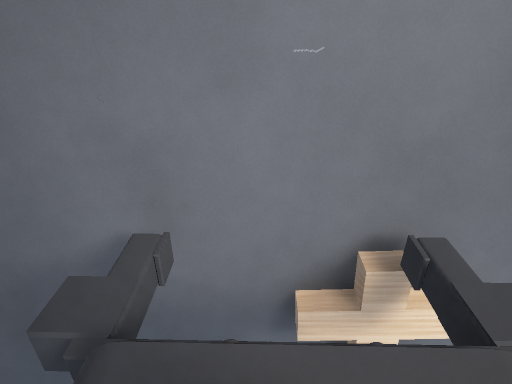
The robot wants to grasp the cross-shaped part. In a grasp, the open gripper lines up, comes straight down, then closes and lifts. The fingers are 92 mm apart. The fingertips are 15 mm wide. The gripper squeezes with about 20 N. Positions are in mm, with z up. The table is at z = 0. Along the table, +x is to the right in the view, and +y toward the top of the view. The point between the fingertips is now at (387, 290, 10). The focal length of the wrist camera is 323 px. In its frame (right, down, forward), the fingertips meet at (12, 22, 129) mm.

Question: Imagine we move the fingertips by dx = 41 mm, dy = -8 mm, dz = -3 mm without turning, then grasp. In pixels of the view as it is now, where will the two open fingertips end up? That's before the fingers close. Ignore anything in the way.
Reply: (274, 257) and (497, 261)

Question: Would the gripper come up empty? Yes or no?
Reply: No

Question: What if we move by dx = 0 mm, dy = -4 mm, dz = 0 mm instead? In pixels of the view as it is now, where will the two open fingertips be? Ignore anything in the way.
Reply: (173, 254) and (401, 258)
